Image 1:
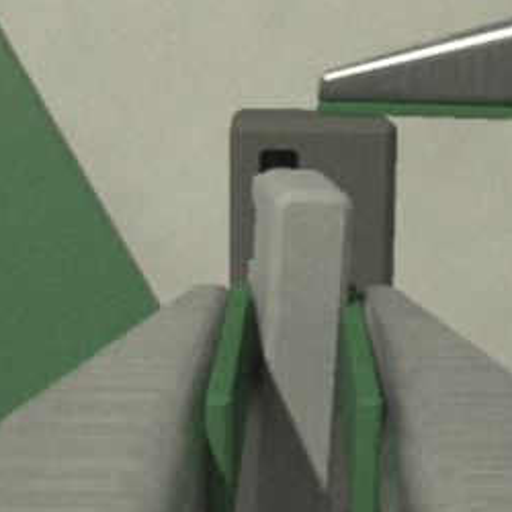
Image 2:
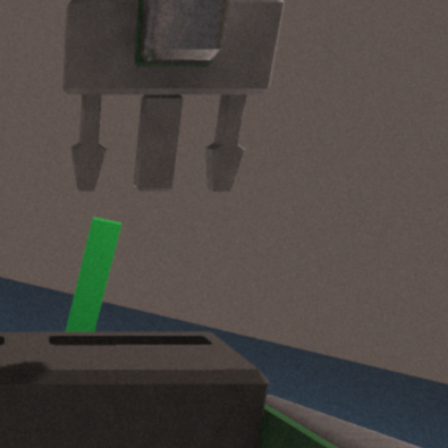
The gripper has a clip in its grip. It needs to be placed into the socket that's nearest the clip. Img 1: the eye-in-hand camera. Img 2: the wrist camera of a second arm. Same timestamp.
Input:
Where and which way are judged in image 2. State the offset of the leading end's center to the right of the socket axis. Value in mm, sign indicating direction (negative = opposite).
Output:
2.2
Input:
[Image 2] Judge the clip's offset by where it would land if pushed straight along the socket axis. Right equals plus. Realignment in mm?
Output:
-2.2 mm
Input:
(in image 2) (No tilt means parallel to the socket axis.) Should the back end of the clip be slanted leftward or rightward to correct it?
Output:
It should be slanted leftward.
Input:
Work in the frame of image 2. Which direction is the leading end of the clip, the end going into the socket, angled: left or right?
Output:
left
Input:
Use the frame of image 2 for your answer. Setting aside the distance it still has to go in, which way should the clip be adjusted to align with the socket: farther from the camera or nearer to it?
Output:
Nearer
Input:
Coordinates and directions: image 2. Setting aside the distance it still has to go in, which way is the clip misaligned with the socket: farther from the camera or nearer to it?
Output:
Farther
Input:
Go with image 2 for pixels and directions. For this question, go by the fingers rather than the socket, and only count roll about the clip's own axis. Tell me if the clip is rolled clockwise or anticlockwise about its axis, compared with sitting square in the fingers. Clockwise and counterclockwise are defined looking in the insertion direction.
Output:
clockwise
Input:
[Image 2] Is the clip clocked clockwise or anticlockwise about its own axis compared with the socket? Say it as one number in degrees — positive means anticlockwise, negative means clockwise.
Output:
-2.9
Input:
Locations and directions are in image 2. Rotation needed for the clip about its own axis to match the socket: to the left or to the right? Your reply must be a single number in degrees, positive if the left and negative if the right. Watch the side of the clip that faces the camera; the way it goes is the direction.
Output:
-2.9
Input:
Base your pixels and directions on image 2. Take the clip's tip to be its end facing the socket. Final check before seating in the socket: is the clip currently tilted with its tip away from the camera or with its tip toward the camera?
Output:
It is tilted with its tip 6.2° away from the camera.
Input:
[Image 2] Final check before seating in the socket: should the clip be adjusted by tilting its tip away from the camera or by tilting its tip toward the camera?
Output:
It should be adjusted by tilting its tip 6.2° toward the camera.
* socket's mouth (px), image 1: (278, 250)
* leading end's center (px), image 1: (266, 283)
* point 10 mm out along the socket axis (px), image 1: (279, 266)
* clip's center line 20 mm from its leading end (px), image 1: (288, 331)
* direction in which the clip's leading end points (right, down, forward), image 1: [-0.16, -0.17, 0.97]
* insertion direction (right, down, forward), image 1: [-0.05, -0.17, 0.98]
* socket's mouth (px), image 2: (128, 340)
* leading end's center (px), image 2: (151, 189)
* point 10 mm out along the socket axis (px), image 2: (132, 292)
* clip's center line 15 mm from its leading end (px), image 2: (161, 104)
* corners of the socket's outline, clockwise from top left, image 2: (47, 335), (203, 335), (214, 344), (49, 345)
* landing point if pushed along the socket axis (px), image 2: (139, 336)
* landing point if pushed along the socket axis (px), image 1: (264, 233)
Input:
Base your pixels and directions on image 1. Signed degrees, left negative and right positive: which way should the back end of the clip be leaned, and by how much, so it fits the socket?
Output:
-6.4°
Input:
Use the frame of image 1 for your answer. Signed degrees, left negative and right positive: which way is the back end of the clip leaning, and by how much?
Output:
+6.4°
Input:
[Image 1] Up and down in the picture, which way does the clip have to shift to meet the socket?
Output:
Down
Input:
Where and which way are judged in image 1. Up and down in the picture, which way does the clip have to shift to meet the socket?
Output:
Down
